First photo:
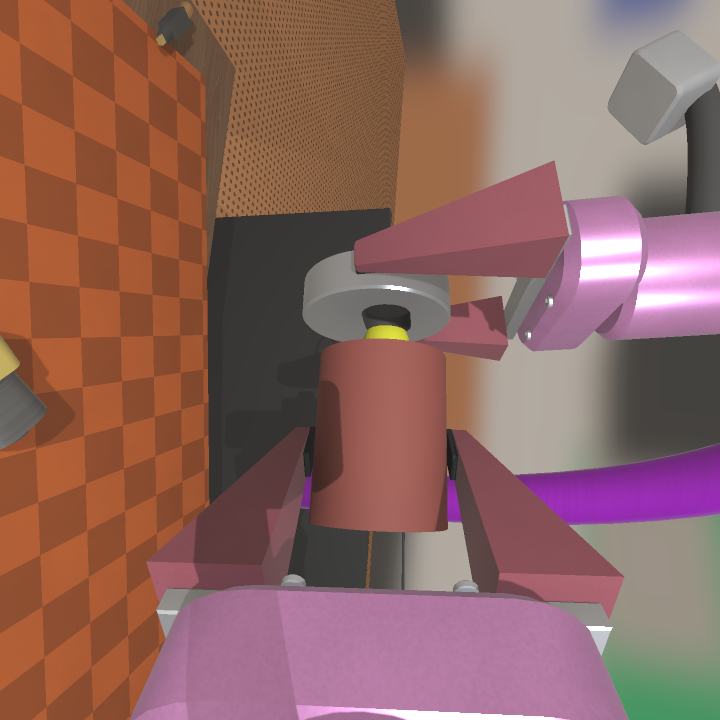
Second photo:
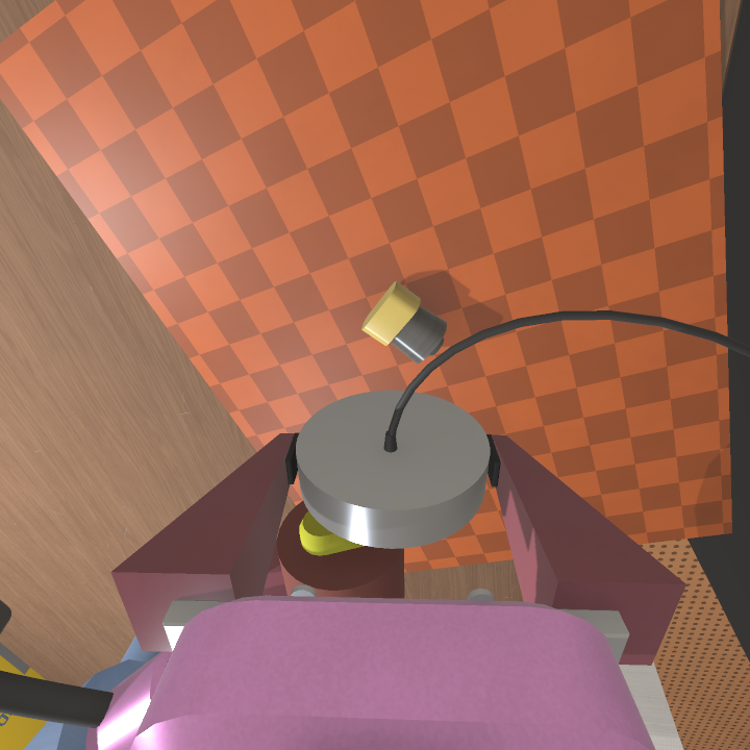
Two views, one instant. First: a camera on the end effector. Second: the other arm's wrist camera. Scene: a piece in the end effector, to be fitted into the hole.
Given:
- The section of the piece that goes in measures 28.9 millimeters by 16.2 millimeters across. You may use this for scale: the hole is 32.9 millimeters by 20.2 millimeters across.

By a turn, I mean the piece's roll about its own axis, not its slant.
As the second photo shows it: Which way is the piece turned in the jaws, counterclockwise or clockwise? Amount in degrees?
11° counterclockwise
